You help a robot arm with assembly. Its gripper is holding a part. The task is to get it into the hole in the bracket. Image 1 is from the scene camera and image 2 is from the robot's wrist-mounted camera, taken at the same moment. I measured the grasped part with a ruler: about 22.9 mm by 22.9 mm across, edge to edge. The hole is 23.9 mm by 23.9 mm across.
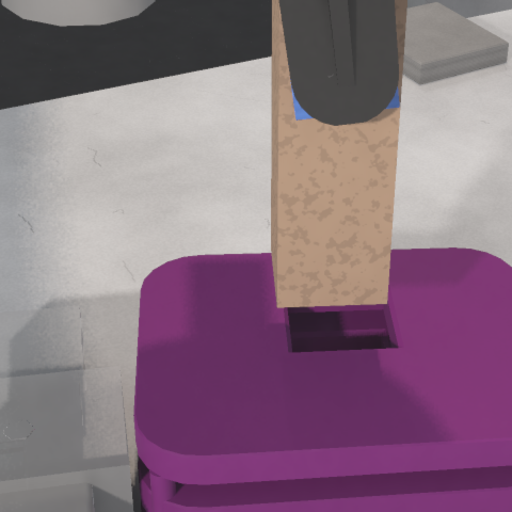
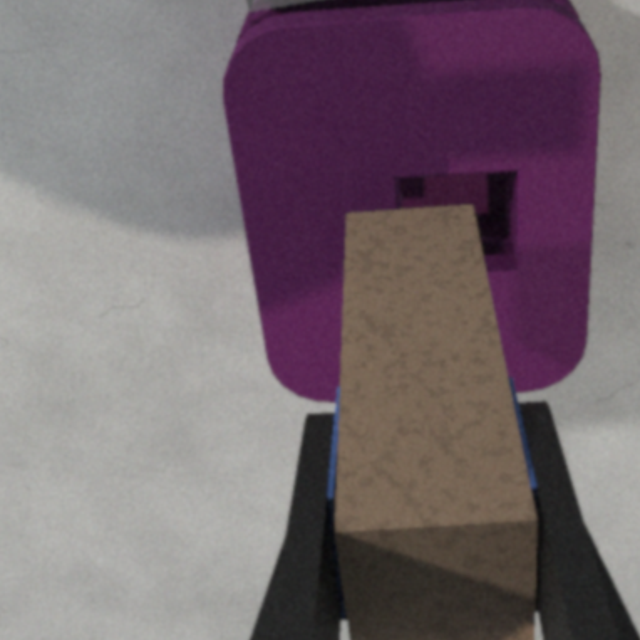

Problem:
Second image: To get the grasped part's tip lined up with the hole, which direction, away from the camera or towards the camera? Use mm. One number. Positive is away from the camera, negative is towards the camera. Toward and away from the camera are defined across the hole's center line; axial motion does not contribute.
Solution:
5
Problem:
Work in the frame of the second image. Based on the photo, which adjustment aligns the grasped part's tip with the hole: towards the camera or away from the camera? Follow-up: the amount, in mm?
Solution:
5 mm away
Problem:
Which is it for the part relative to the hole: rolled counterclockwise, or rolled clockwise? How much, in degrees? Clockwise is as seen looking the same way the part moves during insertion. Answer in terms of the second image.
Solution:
0°
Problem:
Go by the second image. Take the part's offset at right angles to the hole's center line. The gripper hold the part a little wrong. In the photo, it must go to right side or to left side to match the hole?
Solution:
Right side
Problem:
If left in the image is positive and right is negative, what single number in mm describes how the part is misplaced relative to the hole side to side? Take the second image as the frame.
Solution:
+10 mm
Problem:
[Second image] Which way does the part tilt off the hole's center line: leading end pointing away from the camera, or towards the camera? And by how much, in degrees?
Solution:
0°
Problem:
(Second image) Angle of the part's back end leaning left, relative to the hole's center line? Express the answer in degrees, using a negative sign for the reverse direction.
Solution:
-1
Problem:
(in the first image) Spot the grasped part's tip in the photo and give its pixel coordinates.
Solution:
(327, 275)
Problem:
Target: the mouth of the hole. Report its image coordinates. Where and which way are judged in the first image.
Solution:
(340, 315)
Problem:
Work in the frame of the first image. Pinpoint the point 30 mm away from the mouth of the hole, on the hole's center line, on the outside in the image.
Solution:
(345, 204)
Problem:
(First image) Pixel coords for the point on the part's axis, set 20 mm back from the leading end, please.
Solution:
(330, 194)
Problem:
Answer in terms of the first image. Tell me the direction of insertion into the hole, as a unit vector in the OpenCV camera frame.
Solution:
[-0.08, 0.83, 0.55]
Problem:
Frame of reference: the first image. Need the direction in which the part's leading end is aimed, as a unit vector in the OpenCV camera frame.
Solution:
[-0.08, 0.84, 0.54]
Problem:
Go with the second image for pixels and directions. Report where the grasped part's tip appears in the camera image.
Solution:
(412, 261)
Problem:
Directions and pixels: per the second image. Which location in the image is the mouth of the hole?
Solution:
(460, 228)
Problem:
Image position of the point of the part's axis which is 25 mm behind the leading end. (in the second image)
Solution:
(419, 345)
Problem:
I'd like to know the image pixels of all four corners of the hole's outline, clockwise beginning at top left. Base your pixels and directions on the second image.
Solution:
(399, 180), (518, 173), (517, 272), (406, 279)
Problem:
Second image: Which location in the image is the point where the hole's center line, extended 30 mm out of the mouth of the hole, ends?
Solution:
(472, 315)
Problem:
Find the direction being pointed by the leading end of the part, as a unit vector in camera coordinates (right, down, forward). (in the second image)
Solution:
[-0.01, -0.50, 0.86]
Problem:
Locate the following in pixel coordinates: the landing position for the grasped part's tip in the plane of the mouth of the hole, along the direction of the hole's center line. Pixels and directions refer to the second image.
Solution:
(410, 212)
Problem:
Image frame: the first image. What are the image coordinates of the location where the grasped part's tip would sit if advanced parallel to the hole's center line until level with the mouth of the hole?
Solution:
(325, 343)
